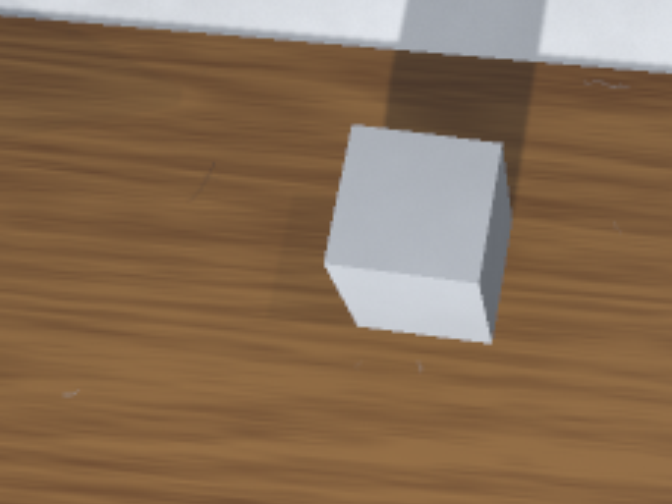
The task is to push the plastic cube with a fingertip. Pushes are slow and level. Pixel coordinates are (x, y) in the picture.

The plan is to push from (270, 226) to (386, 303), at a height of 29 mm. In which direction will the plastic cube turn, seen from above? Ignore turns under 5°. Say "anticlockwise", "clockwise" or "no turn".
anticlockwise
